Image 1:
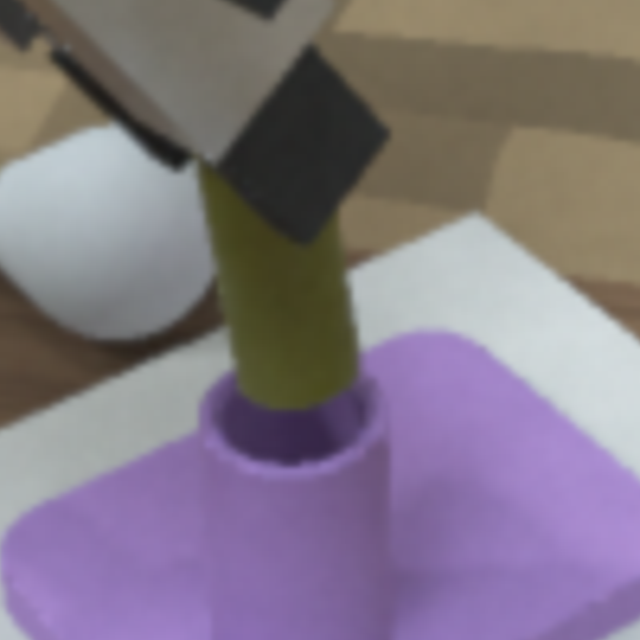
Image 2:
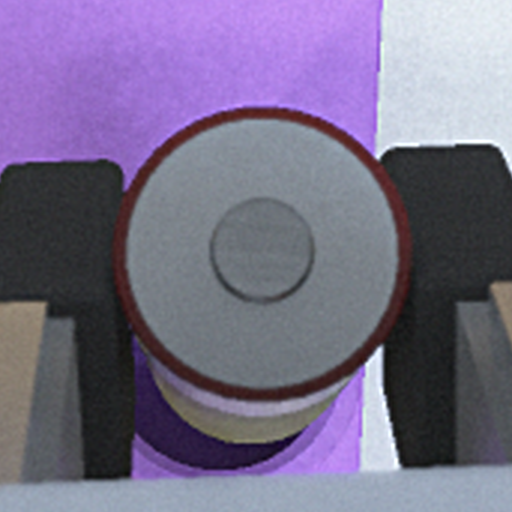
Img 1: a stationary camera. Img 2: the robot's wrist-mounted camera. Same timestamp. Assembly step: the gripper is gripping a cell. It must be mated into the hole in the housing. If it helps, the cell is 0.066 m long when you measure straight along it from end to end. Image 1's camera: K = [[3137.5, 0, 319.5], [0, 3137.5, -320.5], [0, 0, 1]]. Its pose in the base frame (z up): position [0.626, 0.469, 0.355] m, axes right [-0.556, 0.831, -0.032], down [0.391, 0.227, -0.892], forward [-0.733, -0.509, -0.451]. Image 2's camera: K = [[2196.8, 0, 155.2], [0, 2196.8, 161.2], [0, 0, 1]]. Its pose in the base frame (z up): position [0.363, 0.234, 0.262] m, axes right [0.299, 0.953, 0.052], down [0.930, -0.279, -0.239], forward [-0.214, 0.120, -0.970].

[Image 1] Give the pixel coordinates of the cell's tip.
[299, 369]

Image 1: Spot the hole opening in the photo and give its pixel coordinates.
[292, 411]

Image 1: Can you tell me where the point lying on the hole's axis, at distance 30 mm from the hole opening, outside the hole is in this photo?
[284, 242]

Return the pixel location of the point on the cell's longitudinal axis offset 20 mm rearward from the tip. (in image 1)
[278, 255]

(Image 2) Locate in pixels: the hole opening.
[219, 357]

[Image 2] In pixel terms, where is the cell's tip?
[249, 341]

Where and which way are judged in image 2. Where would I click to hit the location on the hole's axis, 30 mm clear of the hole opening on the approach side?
[249, 300]

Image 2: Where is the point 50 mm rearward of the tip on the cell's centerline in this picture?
[258, 279]

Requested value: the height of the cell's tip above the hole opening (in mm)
8.7 mm

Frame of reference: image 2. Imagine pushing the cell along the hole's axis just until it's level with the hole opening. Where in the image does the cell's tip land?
[240, 356]

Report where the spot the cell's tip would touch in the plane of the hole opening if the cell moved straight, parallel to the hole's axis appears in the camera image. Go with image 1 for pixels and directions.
[301, 417]

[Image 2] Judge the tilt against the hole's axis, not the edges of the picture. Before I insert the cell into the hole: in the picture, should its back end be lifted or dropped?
Lifted

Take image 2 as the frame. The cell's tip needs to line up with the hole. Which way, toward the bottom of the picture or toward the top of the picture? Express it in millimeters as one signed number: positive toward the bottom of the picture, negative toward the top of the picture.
0.1

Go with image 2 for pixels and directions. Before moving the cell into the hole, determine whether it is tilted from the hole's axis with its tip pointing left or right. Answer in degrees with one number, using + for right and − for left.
4.7

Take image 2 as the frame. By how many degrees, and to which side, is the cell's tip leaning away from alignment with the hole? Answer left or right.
4.7 degrees, right

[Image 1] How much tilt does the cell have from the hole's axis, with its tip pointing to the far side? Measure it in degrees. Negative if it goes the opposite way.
-1.2
